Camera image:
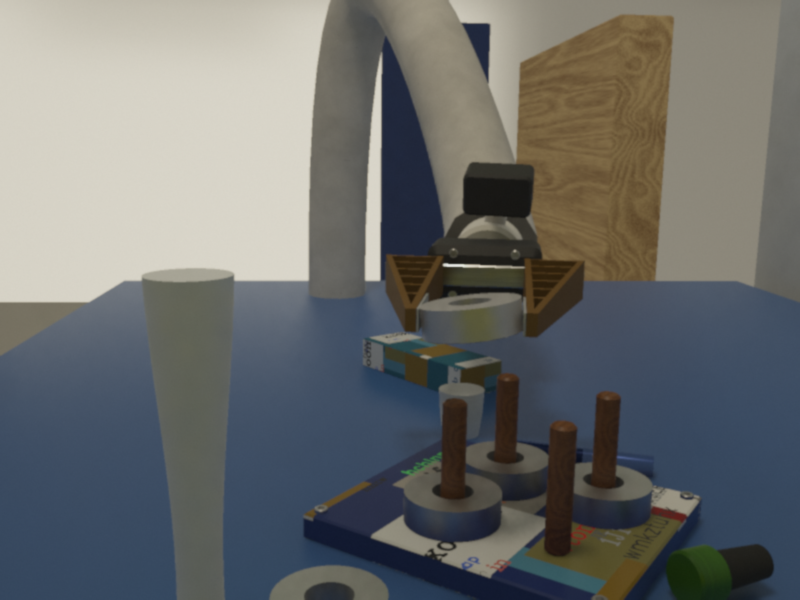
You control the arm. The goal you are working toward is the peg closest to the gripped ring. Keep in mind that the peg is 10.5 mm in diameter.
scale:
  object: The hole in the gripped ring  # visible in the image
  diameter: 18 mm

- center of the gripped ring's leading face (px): (473, 333)
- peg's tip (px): (455, 401)
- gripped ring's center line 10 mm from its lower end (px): (470, 309)
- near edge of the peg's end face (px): (454, 404)
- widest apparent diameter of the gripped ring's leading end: 102 px
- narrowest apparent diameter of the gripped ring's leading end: 18 px
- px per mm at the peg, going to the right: 2.4
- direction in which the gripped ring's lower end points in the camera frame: [0.11, 0.98, 0.14]
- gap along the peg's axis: 29.2 mm
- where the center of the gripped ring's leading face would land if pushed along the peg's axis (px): (471, 401)
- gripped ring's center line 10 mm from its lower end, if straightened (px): (473, 309)
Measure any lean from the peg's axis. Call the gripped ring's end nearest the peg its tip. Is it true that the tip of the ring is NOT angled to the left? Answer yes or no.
yes
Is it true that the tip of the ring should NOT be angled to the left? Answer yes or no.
no
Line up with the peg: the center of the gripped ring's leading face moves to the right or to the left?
left
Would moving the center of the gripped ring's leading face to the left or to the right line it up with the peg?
left
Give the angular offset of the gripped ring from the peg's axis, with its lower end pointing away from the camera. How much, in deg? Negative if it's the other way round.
-2
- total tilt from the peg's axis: 8°
